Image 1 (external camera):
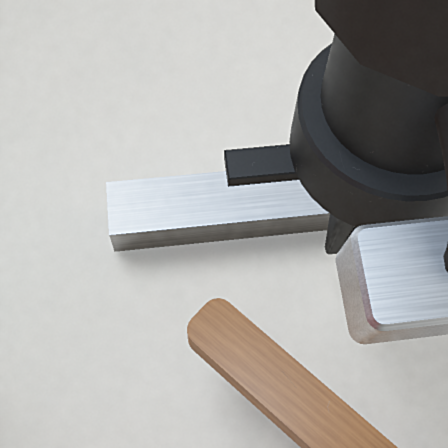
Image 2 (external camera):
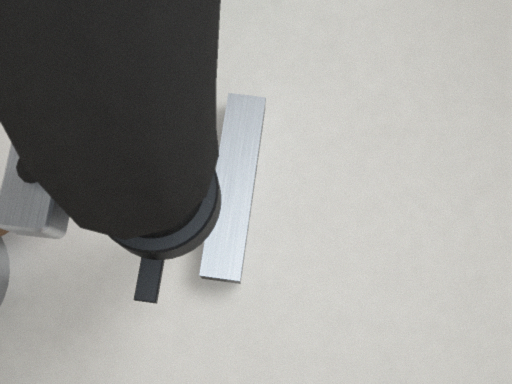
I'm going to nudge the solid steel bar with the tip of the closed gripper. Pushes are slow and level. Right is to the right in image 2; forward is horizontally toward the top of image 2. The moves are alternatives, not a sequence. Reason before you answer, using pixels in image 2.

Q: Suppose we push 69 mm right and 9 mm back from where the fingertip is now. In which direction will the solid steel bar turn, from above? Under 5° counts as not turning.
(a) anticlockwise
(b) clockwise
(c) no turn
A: Center of mass: (234, 186)
Path: (182, 231) to (281, 244)
Looking along the push, its line passes 38 mm right of the center of mass.
Pushing on the right turns it counterclockwise.
Answer: a

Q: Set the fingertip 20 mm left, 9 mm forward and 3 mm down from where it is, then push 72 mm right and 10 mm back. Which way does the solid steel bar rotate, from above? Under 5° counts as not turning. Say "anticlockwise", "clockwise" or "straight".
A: Center of mass: (234, 186)
Path: (155, 220) to (258, 233)
Looking along the push, its line passes 32 mm right of the center of mass.
Pushing on the right turns it counterclockwise.
Answer: anticlockwise

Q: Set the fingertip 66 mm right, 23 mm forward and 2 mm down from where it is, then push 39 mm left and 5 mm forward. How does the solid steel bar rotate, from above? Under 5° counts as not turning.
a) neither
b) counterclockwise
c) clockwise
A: Center of mass: (234, 186)
Path: (277, 200) to (223, 193)
Looking along the push, its line passes 7 mm left of the center of mass.
Pushing on the left turns it clockwise.
Answer: c

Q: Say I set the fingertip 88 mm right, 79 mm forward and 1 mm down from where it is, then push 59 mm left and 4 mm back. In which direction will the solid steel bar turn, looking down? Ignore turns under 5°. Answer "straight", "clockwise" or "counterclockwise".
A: Center of mass: (234, 186)
Path: (307, 124) to (225, 130)
Looking along the push, its line passes 42 mm right of the center of mass.
Pushing on the right turns it counterclockwise.
Answer: counterclockwise

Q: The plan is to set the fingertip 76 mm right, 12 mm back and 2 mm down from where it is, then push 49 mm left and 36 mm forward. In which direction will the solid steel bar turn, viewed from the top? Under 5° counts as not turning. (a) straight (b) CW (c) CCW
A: Center of mass: (234, 186)
Path: (291, 248) to (221, 197)
Looking along the push, its line passes 12 mm left of the center of mass.
Pushing on the left turns it clockwise.
Answer: b
